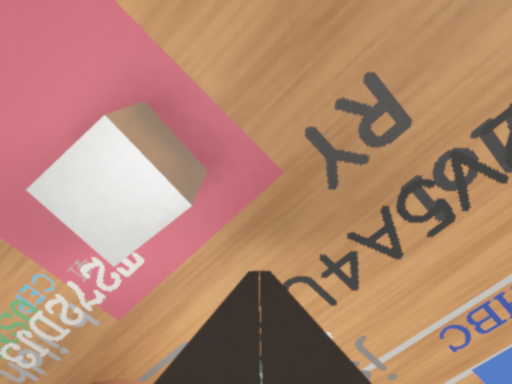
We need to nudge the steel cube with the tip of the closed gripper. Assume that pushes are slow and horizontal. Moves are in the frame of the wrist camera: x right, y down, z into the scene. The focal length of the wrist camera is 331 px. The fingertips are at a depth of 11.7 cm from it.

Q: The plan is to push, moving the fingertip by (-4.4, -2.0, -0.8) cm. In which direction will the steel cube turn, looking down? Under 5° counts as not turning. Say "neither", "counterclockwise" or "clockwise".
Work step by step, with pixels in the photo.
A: The push goes from (259, 283) to (127, 230).
In the photo, it goes mostly left.
The center of mass is at (130, 178). Projected to the push's height, it's at (123, 184).
The push's line passes below the center of mass.
Pushing left, below the center of mass, turns it clockwise.
Answer: clockwise

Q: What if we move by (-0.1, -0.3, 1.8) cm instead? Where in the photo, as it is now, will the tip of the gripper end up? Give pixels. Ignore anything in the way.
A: (255, 264)
